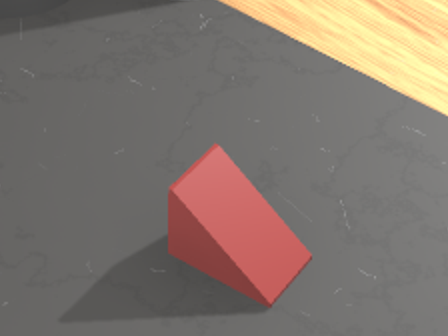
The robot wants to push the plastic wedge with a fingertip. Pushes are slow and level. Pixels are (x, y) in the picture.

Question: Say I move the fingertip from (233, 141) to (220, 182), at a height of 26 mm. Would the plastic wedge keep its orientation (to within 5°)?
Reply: No
